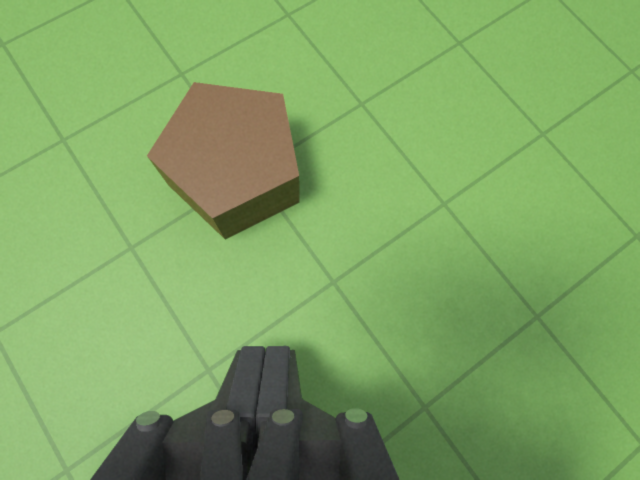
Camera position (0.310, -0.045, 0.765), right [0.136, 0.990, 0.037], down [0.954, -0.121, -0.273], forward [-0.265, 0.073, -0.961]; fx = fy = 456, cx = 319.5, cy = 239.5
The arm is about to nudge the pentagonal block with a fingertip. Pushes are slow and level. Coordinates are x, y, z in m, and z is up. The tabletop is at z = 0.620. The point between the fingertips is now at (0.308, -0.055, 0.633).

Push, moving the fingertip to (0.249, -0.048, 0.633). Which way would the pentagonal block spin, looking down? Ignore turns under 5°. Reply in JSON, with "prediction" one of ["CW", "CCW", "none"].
{"prediction": "CCW"}

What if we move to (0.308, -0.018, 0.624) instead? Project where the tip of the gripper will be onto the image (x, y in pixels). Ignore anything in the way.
(387, 351)

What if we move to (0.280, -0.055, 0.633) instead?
(256, 269)

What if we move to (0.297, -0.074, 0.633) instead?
(192, 336)
